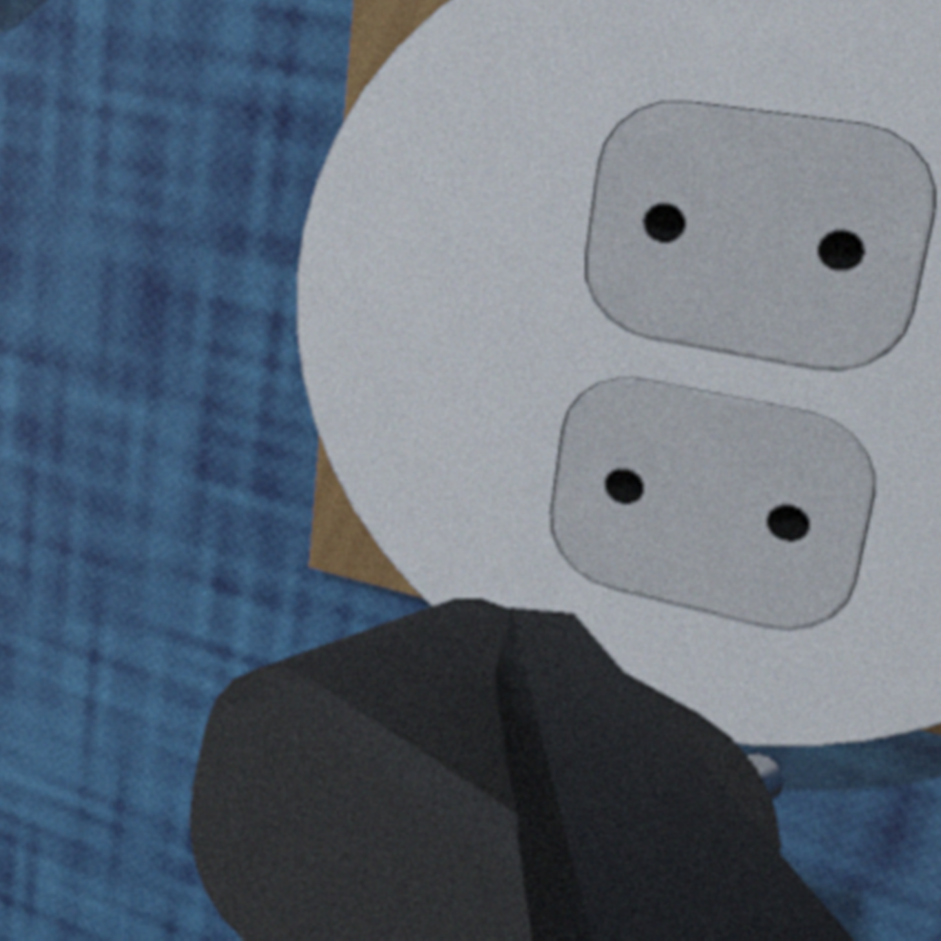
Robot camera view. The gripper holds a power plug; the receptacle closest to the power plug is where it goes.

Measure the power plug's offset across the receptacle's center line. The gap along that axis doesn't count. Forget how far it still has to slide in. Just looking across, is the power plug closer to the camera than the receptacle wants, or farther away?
farther away
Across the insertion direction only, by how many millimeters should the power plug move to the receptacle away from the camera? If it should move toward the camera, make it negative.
-4 mm
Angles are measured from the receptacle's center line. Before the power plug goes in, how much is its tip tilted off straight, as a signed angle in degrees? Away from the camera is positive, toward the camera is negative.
+6°
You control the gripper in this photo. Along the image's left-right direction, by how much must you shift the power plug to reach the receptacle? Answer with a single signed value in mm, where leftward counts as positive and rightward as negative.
+4 mm
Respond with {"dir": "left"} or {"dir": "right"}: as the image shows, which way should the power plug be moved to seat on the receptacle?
{"dir": "left"}
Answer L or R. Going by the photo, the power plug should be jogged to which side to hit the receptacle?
L
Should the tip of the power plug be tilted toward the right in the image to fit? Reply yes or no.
no
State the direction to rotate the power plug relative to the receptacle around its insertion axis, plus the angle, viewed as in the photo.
counterclockwise, 5°
